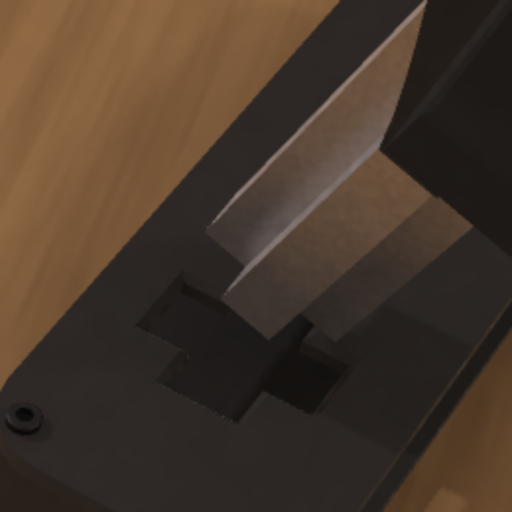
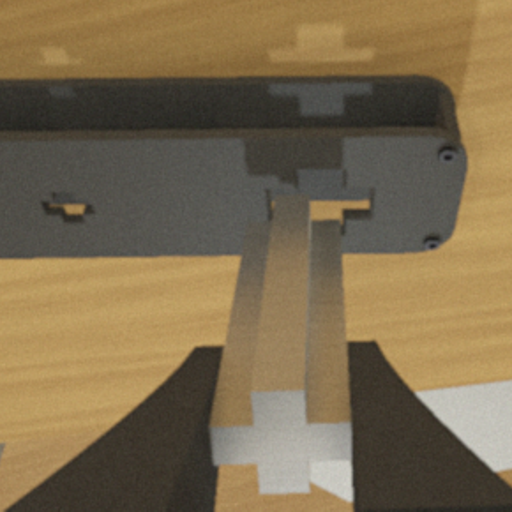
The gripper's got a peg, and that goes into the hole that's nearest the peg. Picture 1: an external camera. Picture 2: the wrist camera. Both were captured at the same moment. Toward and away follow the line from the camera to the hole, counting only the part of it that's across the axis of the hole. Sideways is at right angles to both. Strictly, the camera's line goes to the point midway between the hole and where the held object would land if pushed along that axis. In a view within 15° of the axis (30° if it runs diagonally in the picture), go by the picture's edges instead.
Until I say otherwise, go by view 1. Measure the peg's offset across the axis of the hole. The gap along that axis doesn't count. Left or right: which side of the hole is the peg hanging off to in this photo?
right
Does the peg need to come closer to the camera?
Yes.
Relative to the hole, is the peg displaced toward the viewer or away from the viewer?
Away from the viewer
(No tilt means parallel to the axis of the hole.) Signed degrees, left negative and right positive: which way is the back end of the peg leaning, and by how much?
+20°
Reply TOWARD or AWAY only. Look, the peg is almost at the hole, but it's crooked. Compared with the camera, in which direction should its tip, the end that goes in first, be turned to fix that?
TOWARD
